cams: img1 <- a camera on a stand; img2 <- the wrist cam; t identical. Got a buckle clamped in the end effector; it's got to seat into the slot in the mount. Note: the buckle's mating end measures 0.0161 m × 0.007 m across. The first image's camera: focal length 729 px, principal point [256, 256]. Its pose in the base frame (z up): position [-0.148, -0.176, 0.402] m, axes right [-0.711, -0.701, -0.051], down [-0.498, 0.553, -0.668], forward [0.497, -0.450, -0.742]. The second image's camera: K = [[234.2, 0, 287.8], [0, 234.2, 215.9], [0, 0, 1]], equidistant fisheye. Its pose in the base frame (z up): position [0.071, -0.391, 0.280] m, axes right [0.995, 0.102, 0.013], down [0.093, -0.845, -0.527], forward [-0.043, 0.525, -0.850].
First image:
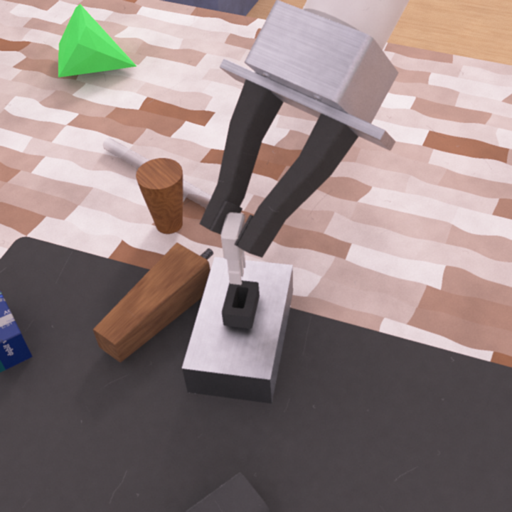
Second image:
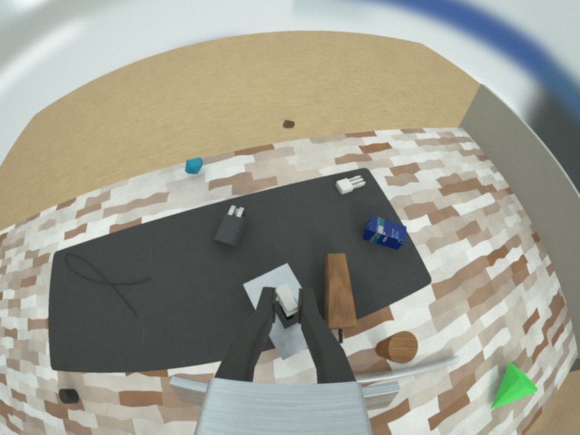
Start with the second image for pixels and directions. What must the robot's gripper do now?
It's lined up and straight, so push it straight in.
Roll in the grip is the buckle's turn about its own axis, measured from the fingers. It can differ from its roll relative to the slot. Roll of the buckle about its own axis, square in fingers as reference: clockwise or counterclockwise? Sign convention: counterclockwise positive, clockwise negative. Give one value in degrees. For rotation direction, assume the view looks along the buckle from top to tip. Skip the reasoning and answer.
29.8
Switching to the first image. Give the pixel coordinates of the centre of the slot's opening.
[240, 297]
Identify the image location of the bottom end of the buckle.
[237, 274]
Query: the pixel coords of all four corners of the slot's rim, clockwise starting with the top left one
[236, 286], [249, 287], [243, 308], [231, 307]
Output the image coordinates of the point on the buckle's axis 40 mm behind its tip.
[232, 227]
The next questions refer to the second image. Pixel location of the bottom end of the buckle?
[286, 307]
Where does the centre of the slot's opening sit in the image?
[286, 311]
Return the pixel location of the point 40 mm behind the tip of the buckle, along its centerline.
[287, 298]
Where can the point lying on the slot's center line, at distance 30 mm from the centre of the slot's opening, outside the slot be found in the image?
[286, 306]
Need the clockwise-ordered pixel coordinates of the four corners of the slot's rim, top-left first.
[278, 305], [286, 302], [294, 317], [287, 320]
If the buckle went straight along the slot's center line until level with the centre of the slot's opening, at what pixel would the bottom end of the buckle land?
[286, 311]
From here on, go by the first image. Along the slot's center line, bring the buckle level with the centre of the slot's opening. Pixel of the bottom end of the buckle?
[240, 297]
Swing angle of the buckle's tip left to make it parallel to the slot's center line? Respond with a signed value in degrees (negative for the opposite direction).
-0.1
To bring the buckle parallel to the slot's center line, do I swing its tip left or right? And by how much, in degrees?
Right, 0.1 degrees
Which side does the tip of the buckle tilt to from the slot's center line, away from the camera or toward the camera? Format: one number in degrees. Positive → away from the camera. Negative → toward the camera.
0.2
